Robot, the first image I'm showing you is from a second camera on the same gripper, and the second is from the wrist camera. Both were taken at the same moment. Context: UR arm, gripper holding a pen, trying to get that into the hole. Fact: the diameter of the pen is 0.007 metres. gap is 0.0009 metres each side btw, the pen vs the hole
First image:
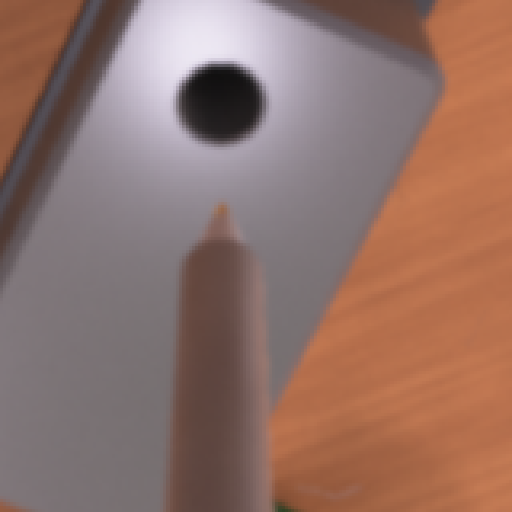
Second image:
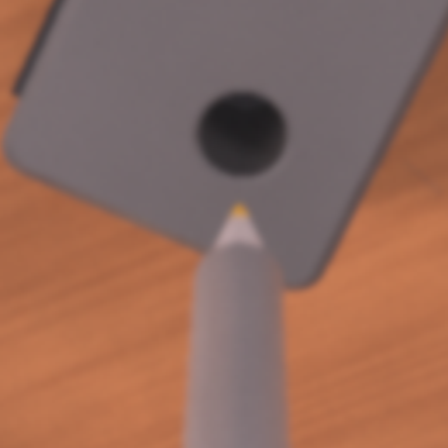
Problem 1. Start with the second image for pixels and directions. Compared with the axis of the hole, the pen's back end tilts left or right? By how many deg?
1 degree right

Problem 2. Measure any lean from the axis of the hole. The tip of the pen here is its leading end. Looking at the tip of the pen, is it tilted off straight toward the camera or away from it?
Toward

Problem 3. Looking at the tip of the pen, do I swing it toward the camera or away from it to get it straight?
Away
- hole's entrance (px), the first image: (220, 103)
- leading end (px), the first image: (222, 206)
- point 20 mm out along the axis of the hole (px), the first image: (222, 182)
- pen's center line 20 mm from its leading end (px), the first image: (221, 303)
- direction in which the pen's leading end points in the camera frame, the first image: [-0.01, -0.24, 0.97]
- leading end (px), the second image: (239, 209)
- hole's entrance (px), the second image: (243, 136)
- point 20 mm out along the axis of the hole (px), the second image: (239, 208)
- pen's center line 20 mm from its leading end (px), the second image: (238, 312)
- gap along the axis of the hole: 23 mm
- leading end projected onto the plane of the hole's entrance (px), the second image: (243, 127)
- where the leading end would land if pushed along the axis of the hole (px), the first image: (220, 112)
